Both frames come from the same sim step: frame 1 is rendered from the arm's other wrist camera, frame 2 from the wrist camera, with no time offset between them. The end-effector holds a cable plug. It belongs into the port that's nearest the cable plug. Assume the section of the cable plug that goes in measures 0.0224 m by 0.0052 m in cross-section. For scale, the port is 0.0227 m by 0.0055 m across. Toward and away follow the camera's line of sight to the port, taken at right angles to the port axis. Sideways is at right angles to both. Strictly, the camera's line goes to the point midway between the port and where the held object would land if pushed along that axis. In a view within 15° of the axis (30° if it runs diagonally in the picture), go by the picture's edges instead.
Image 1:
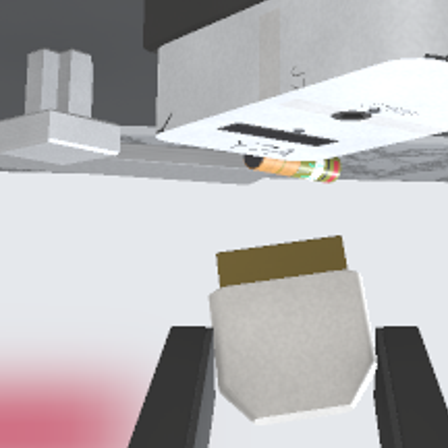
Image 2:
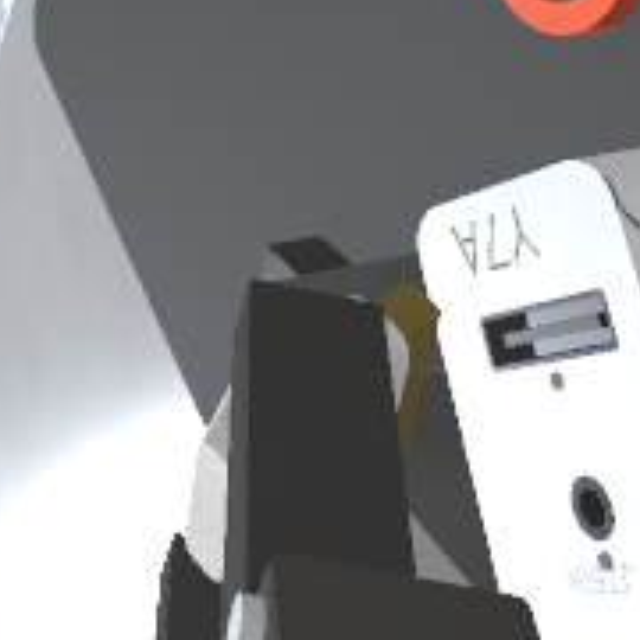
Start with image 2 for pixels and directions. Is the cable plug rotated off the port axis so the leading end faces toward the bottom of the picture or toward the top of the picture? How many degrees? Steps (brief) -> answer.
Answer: Leading end at (408,366)
20 mm back along its center line: (280,461)
If it were straight, that would be at (256,404)
The difference has a component of 60.6 px toward the bottom of the picture
At about 10.47 px/mm, that's 60.6 / 10.47 = 5.8 mm
Its back end leans asin(5.8 / 20) = 17° that way, so its leading end points toward the top of the picture
So: Up, 17°

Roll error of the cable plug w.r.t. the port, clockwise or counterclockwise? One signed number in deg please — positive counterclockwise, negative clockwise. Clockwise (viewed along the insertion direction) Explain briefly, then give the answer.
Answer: Across its leading end, its midline runs from (391,352) to (425,382)
Matched to the port, that would run from (397,345) to (418,388)
So it's rolled about 39° counterclockwise
So: +39

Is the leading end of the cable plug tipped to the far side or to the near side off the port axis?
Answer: Far side

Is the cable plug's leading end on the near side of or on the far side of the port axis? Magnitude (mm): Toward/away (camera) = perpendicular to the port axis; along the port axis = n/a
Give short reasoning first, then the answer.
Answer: Image 2: leading end at (408,366), port at (545,332)
Image 1: leading end at (279,248), port at (279,135)
Let g be the gap along the axis, d the offset away from image 2's camera, and s the offset downward in image 2
s ≈ 0.0 mm
In image 2 it looks 15.9 mm out along the axis: 0.76 g + 0.64 d = 15.9
In image 1 it looks 0.0 mm across the axis (right is positive): 0.79 d + 0.61 s = 0.0
Solving: g = 20.9 mm, d = 0.0 mm
So: 0.0 mm
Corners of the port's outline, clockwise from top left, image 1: (220,128), (238,123), (335,140), (316,145)
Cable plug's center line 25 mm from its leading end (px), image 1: (299,387)
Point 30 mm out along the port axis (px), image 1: (279,300)
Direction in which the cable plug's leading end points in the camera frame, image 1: [-0.14, -0.87, 0.46]
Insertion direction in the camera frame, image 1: [0.00, -0.97, 0.22]
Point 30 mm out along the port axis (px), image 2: (340,383)
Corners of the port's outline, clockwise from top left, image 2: (482,322), (600,294), (614,344), (494,367)
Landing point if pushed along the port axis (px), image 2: (545,332)
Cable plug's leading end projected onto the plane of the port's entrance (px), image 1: (279,135)

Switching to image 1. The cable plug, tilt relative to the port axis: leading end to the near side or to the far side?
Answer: Far side

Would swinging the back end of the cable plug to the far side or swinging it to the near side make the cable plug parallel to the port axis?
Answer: Far side
